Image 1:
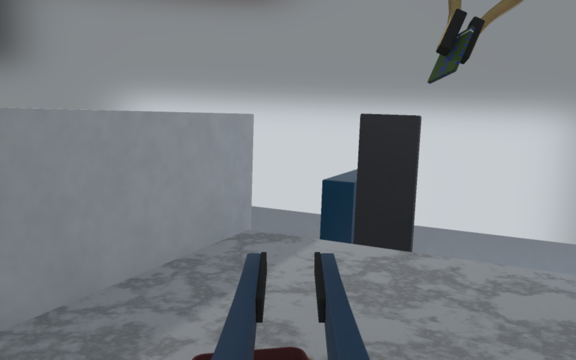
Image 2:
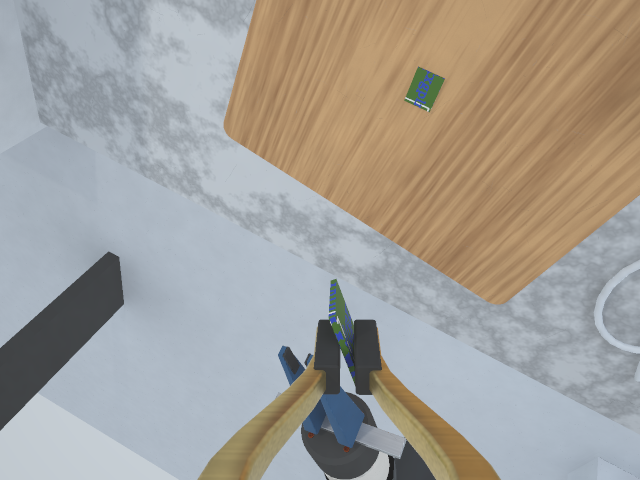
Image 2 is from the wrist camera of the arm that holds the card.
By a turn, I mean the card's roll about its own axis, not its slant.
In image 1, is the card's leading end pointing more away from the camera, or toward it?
toward
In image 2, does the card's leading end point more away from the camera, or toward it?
away
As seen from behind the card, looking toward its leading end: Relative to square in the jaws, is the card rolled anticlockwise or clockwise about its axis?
anticlockwise
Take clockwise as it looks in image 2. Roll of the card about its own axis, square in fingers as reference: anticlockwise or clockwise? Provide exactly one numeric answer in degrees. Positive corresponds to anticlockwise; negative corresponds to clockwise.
19
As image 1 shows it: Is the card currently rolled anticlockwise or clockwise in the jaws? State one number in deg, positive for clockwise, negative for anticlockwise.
19
